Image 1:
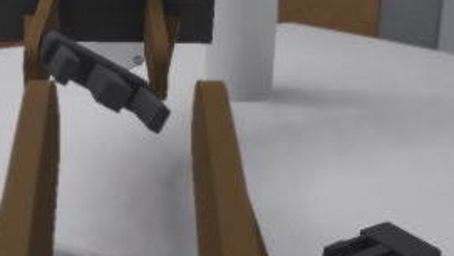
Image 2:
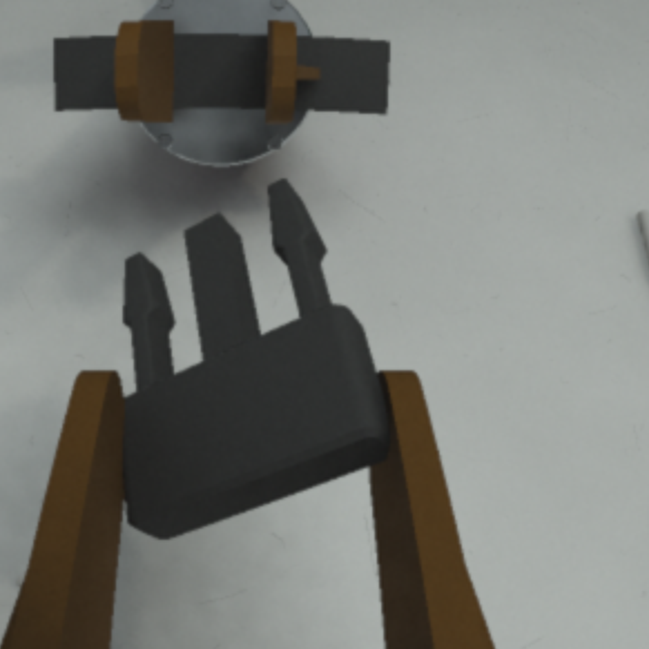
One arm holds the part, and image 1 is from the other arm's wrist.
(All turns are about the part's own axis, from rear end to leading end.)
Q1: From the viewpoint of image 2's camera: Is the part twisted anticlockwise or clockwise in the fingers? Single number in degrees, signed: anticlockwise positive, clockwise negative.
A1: +29
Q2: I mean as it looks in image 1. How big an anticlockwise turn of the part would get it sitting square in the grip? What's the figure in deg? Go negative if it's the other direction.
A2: +29
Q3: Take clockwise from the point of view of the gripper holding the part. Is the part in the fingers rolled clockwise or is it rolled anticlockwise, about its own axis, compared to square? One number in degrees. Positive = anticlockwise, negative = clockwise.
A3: +29
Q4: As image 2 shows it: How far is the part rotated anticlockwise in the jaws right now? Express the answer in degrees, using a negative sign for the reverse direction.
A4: +29
